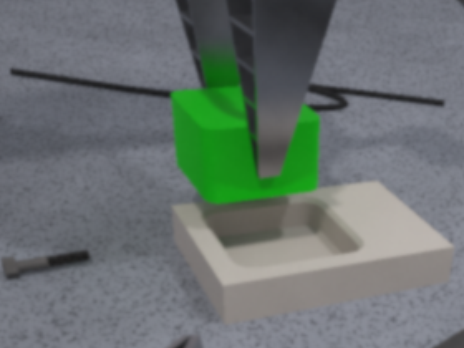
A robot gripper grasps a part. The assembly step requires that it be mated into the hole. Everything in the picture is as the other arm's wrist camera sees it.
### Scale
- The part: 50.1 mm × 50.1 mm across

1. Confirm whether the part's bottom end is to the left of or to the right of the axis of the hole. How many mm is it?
Left, 14.7 mm
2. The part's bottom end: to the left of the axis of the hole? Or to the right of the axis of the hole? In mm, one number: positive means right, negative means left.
-14.7
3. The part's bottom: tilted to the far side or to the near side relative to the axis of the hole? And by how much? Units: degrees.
0°
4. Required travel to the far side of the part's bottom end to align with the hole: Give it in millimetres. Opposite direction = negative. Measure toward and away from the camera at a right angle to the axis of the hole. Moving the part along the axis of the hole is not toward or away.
-25.0
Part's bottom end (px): (246, 174)
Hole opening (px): (281, 229)
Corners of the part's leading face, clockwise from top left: (173, 160), (278, 149), (322, 190), (208, 205)
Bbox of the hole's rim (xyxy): [200, 196, 365, 268]
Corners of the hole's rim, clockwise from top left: (200, 210), (315, 196), (365, 248), (241, 268)
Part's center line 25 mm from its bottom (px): (244, 118)
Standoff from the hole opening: 13.5 mm
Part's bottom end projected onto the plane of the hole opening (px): (247, 203)
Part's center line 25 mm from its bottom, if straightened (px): (244, 118)
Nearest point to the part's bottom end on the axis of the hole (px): (281, 199)
